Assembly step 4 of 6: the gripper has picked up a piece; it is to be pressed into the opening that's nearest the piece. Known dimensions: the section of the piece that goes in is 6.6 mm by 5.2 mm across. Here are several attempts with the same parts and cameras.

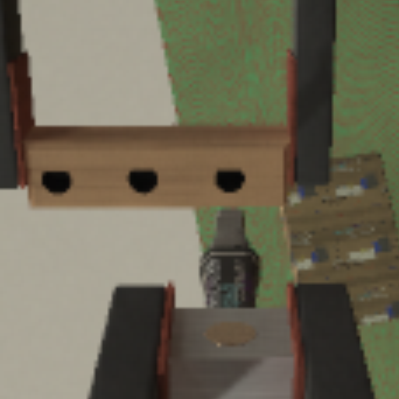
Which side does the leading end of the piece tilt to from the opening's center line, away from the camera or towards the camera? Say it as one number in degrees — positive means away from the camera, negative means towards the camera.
0.0
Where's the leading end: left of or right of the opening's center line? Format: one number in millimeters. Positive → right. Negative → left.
0.0
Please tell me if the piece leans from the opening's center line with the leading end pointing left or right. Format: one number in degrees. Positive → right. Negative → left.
0.0
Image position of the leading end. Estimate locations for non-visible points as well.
x=229, y=214

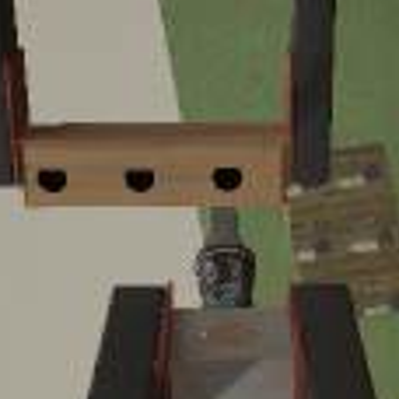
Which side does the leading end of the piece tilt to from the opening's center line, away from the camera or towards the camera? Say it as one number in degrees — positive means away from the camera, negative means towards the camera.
0.1
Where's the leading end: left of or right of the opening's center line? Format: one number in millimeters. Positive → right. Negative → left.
-1.1
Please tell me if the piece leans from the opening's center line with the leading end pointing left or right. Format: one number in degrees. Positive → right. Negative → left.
-1.5
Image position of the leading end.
x=222, y=211

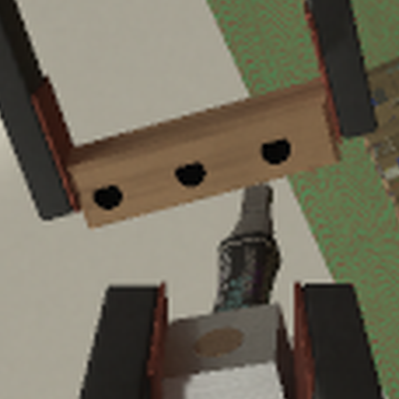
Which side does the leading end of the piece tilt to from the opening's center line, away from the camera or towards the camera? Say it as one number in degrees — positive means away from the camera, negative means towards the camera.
-1.0
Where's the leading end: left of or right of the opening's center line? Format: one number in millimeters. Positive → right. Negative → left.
-5.2
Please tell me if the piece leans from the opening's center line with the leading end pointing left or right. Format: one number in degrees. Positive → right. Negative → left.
6.3
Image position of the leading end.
x=259, y=190

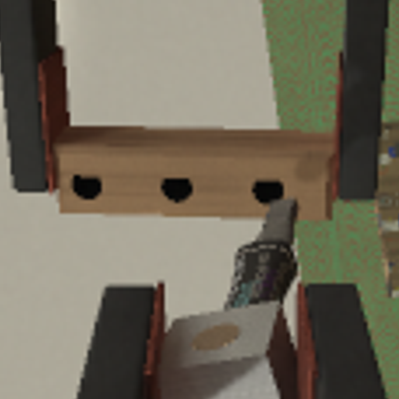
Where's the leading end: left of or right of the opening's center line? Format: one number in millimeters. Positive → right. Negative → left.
4.4
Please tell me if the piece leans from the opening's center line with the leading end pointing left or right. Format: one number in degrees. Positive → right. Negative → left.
4.4
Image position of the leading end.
x=285, y=204

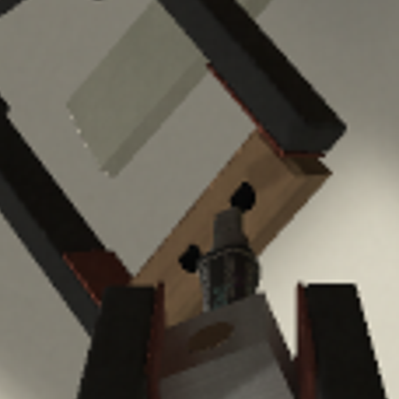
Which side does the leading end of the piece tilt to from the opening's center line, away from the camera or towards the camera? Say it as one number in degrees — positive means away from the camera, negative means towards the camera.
28.5
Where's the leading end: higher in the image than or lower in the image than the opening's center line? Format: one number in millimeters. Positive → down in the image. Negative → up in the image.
3.5
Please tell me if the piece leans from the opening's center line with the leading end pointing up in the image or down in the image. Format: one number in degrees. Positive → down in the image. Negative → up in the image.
-20.3
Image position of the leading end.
x=228, y=214

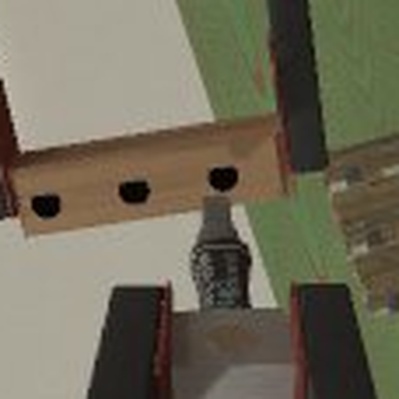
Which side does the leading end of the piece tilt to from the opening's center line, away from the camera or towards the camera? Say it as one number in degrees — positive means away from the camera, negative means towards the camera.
-3.0
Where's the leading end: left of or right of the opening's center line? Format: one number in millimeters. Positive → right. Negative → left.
-1.8
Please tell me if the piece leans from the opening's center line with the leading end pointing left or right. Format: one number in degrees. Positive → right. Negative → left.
-2.7
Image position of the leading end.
x=214, y=200

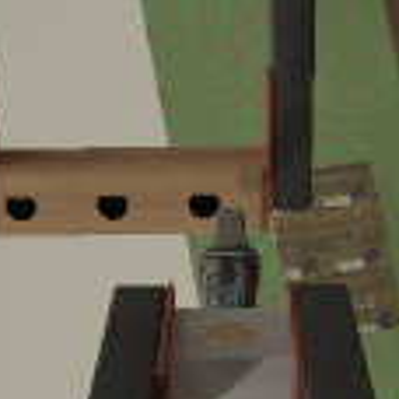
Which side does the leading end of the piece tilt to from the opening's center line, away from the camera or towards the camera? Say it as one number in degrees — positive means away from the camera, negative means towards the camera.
-0.5
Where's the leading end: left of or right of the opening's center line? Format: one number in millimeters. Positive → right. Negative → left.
6.0
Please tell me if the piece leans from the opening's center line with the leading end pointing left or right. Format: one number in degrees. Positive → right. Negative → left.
0.6
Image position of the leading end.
x=229, y=214

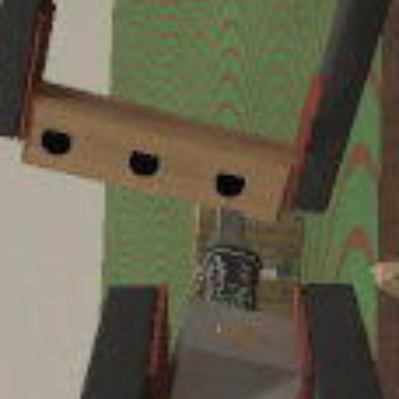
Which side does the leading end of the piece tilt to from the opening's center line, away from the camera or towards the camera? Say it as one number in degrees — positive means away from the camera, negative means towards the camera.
0.2
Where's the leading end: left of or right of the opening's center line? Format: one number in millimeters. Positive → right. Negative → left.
-0.1
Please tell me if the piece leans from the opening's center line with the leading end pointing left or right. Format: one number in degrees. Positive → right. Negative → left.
0.1
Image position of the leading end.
x=229, y=214
